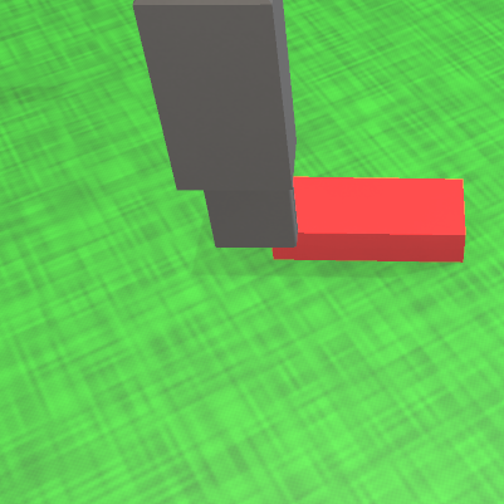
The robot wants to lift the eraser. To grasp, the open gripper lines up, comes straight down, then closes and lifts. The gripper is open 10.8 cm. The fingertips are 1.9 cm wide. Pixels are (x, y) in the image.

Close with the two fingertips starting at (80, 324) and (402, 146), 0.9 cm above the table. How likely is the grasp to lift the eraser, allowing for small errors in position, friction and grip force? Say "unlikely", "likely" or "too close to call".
unlikely
